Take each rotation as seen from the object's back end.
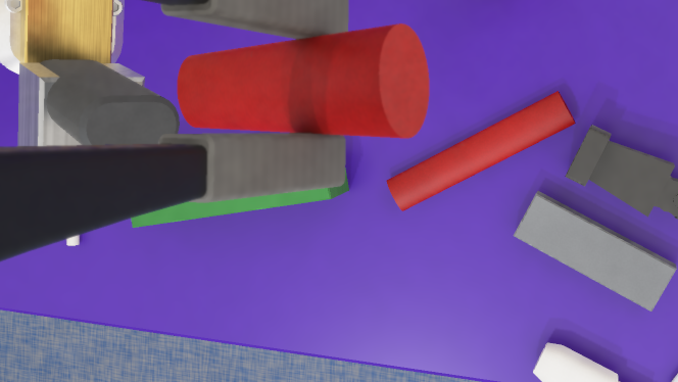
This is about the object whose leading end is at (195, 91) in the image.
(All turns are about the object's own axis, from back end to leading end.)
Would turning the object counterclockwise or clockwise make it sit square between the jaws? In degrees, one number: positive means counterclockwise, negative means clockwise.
-5.7

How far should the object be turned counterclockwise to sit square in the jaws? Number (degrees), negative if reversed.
-5.7
